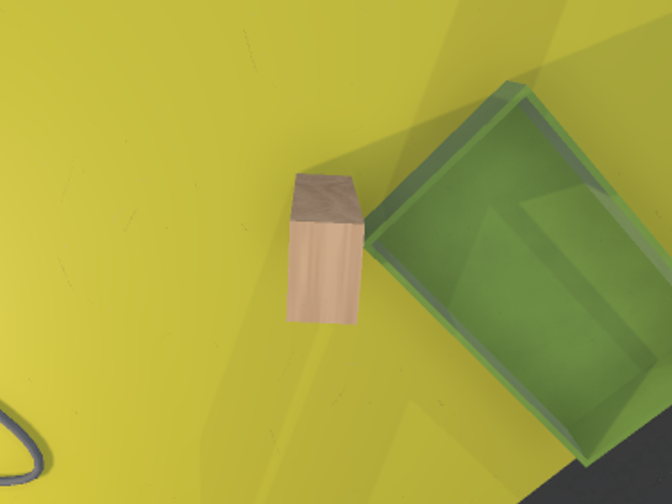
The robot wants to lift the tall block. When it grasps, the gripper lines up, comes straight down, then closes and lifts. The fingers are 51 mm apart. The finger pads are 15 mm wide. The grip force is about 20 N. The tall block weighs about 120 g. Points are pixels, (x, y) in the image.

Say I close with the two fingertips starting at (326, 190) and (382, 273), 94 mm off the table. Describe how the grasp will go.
It slips out as the fingers close.
